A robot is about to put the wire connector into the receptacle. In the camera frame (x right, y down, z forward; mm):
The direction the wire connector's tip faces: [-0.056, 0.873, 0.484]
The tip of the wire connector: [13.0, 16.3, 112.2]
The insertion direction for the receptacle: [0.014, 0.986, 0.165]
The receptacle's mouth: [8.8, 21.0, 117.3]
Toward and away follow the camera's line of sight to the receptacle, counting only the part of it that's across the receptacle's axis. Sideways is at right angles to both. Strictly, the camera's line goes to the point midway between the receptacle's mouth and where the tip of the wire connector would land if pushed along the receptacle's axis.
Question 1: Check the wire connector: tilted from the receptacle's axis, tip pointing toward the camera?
no
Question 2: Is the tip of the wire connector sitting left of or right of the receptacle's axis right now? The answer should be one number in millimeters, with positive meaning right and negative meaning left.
5
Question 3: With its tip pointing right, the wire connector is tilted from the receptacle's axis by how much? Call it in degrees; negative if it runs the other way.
-6
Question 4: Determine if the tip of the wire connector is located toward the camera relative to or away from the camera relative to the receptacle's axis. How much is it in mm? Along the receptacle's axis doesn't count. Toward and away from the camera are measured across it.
toward, 4 mm
